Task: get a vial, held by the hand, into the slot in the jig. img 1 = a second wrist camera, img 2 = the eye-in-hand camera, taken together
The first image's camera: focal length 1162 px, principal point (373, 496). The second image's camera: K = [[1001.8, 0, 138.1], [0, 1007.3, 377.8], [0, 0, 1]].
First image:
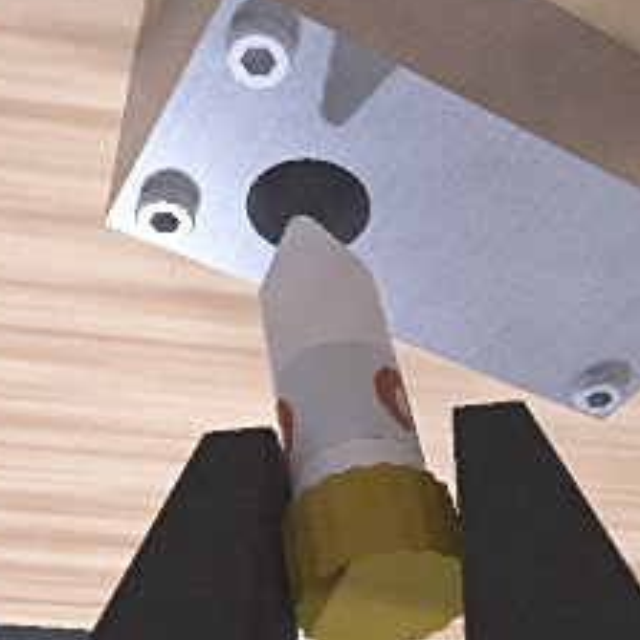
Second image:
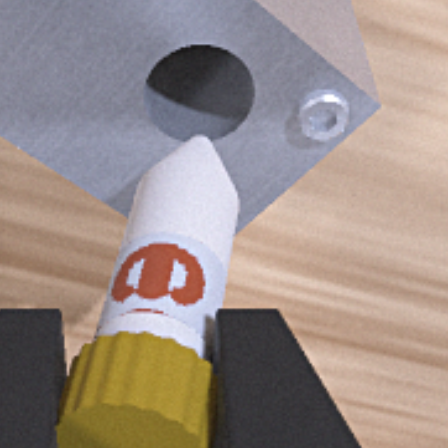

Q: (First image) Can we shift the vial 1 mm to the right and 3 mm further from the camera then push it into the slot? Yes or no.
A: No. Tilt the vial's rear end 10° to the left and 4° further from the camera, pivoting on its tip. Then make that move, and push it straight in.
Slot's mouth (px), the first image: (308, 208)
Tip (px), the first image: (301, 226)
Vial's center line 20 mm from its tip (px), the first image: (330, 355)
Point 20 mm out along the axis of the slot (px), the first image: (304, 338)
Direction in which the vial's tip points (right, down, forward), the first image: [-0.18, -0.78, 0.60]
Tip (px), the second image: (200, 145)
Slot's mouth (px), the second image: (198, 95)
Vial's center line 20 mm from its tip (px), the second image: (176, 250)
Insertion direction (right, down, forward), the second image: [0.00, -0.74, 0.67]
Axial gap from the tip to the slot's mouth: 6 mm
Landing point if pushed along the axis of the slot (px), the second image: (198, 117)
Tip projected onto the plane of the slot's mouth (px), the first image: (302, 187)
